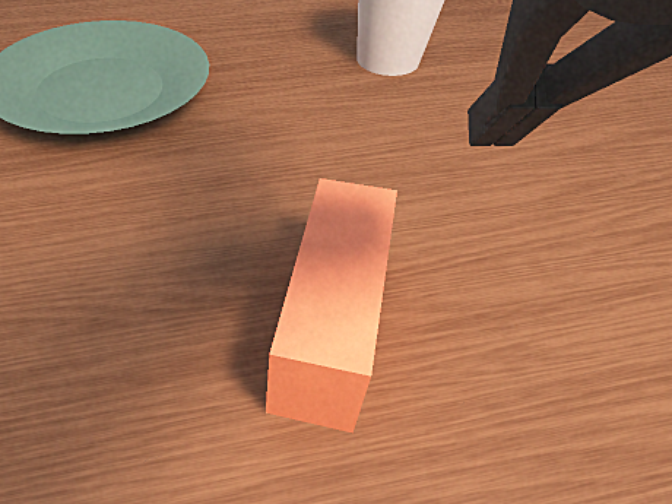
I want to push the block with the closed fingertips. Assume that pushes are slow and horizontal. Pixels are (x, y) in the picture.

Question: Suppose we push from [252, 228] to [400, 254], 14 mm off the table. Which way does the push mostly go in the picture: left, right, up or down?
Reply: right

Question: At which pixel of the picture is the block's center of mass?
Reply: [334, 295]

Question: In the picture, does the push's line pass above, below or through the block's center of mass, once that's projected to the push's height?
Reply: Above it

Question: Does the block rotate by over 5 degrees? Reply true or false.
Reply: true
